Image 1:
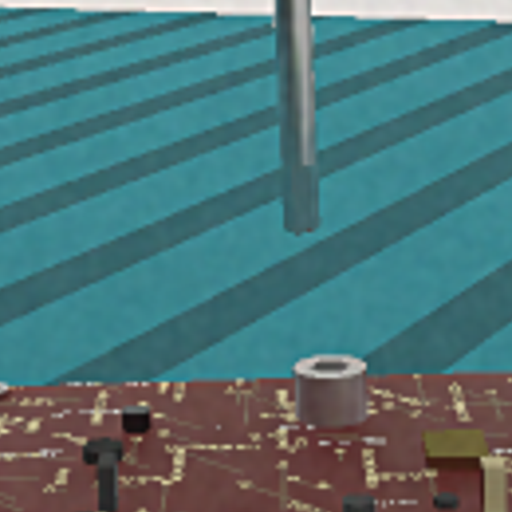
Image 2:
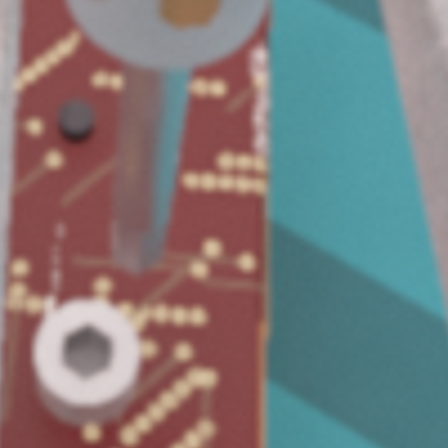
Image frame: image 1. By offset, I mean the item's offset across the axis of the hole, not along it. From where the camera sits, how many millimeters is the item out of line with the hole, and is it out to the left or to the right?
3.4 mm, to the left
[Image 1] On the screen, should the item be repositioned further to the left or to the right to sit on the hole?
It should be repositioned further to the right.
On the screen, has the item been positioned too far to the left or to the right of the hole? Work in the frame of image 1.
It has been positioned too far to the left.
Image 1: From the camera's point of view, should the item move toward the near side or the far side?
Toward the near side.
